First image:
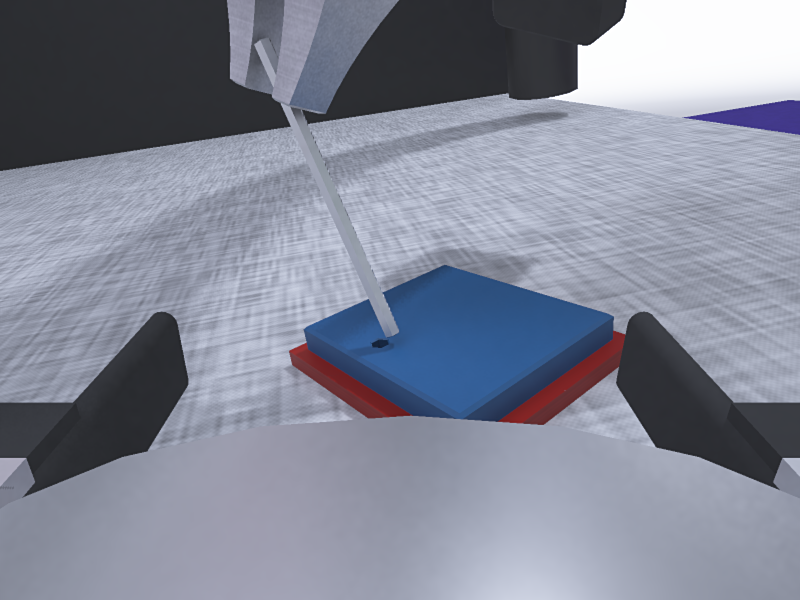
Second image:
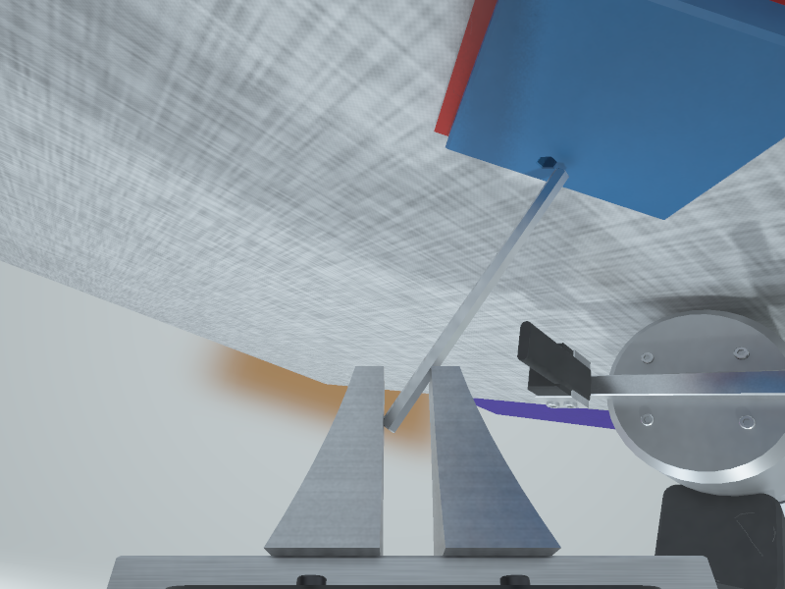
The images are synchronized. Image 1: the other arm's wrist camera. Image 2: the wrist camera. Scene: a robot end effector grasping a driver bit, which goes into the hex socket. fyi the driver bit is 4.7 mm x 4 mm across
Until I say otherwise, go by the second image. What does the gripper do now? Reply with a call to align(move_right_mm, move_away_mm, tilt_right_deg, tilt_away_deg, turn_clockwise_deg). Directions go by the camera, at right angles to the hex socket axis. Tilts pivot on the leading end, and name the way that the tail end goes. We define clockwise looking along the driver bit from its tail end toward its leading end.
align(-4.6, 0.9, 19, 0, -6)

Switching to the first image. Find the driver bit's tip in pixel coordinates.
(393, 334)

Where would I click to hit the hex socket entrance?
(379, 342)

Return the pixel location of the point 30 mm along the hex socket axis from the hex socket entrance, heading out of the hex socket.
(364, 246)

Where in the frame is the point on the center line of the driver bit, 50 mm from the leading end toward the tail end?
(319, 168)

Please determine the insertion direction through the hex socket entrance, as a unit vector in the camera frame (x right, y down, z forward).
[0.12, 0.90, 0.42]

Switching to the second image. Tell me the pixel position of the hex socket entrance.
(546, 163)

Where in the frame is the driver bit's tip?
(561, 173)

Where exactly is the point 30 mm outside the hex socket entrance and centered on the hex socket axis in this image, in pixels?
(525, 256)

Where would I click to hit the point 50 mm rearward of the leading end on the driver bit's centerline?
(463, 317)

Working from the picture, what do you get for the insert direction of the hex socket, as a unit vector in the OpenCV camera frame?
[0.28, -0.91, 0.30]

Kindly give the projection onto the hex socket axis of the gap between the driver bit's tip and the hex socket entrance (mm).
3.3 mm

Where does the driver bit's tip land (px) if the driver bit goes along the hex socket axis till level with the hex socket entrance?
(564, 163)

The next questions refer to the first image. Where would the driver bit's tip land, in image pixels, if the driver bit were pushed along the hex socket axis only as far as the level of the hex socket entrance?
(394, 344)

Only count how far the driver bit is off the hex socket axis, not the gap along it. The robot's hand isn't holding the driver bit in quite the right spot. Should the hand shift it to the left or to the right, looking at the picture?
It should shift it to the left.

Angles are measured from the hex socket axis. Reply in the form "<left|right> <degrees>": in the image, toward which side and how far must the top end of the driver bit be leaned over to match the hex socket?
right 15

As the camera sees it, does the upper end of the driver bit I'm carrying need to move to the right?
Yes
